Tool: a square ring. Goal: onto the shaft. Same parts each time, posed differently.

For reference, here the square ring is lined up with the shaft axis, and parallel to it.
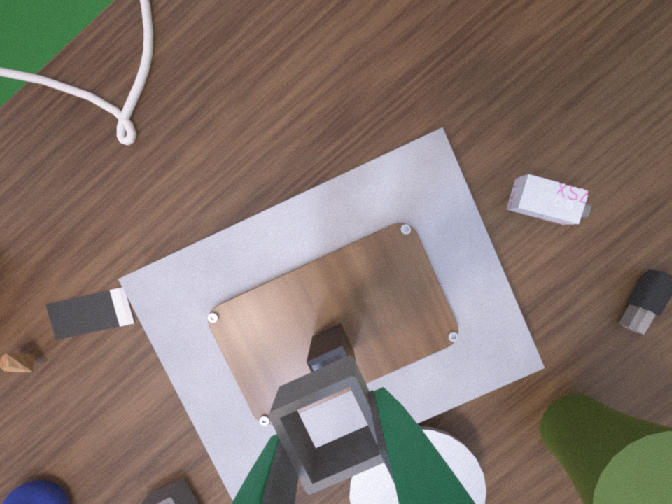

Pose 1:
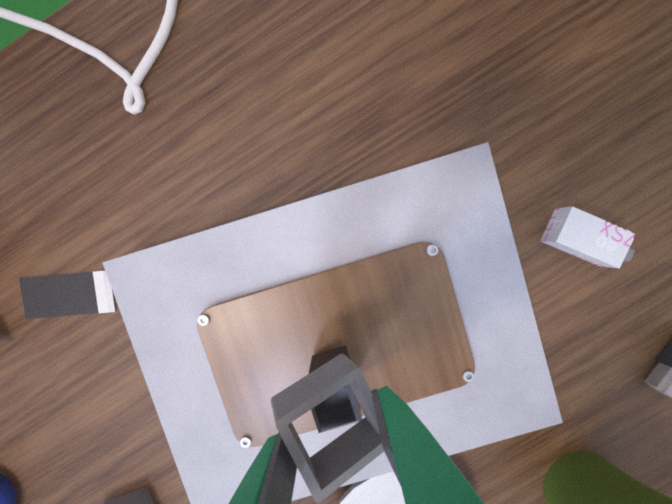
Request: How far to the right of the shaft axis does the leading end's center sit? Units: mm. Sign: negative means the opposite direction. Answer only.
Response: -3.3
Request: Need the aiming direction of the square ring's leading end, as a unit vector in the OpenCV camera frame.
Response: [-0.32, 0.02, 0.95]
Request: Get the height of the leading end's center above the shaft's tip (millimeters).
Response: 6.3 mm
